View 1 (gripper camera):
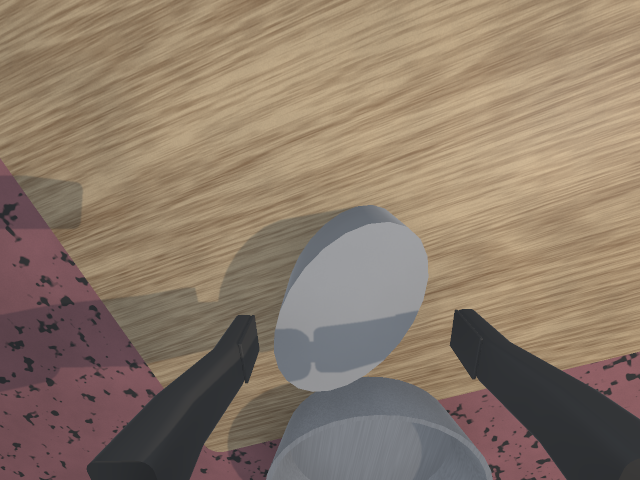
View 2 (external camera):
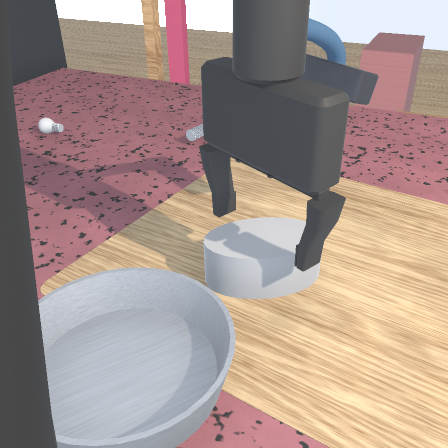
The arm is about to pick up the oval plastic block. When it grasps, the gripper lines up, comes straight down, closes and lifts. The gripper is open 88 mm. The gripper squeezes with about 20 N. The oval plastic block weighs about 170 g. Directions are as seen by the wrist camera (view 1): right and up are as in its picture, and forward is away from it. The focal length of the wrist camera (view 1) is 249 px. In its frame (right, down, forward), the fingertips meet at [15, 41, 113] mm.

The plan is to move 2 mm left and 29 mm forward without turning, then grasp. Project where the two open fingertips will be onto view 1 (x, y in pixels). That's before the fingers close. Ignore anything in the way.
[267, 313] and [421, 308]

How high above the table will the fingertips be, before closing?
17 mm

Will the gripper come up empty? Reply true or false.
false

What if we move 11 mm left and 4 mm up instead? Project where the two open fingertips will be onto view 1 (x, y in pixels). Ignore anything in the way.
[233, 323] and [426, 319]

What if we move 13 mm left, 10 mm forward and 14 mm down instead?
[237, 351] and [415, 348]

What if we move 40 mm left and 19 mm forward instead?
[191, 319] and [356, 314]

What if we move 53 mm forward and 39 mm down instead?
[277, 361] and [409, 359]

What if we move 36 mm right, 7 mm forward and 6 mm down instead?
[334, 340] and [519, 336]

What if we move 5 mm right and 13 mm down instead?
[268, 360] and [463, 356]

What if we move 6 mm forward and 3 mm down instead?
[260, 333] and [445, 329]

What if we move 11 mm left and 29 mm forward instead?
[250, 313] and [404, 309]
